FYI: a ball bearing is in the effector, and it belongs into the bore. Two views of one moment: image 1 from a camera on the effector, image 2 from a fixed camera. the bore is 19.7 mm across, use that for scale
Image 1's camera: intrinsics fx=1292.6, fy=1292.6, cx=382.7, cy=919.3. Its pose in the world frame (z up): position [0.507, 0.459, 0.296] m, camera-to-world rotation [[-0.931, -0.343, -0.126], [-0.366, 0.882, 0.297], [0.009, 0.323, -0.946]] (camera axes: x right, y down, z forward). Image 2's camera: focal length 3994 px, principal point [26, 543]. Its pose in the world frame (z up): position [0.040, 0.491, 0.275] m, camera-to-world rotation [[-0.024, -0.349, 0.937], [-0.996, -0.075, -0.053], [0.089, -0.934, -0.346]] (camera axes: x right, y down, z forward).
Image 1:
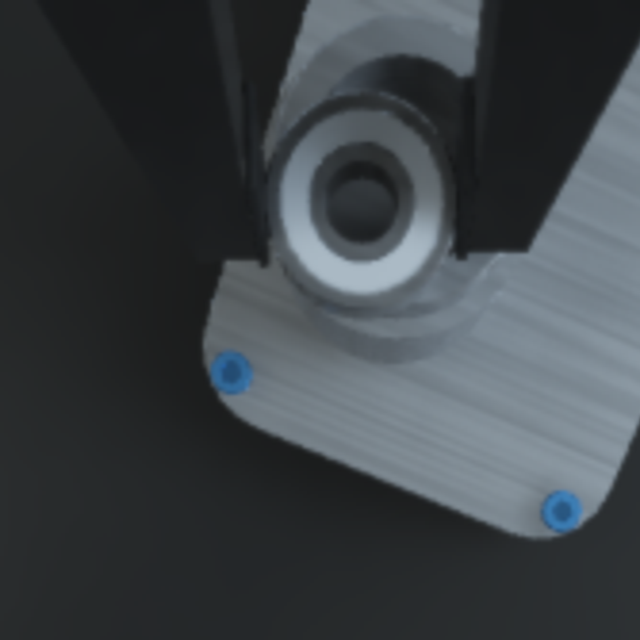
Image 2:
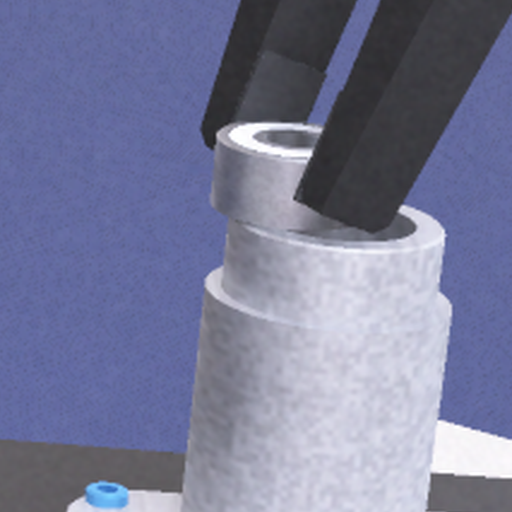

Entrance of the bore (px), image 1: [401, 165]
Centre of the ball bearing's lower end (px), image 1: [362, 218]
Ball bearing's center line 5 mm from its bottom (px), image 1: [361, 209]
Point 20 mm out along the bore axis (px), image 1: [407, 113]
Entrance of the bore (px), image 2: [337, 218]
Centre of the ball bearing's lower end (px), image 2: [287, 208]
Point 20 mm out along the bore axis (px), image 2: [356, 59]
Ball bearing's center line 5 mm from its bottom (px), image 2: [291, 169]
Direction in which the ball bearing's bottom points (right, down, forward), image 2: [-0.08, 0.93, 0.35]
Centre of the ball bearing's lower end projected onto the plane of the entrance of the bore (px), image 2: [286, 210]
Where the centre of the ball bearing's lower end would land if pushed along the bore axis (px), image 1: [362, 219]
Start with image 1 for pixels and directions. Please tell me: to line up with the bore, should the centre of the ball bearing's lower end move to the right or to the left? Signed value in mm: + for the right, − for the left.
4.1
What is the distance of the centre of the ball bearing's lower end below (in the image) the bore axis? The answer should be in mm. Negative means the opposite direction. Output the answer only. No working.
4.9
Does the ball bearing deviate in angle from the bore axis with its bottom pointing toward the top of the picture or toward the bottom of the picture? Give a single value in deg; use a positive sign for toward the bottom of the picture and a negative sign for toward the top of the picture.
-1
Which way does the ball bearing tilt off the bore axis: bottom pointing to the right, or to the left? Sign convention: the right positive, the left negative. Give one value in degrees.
0
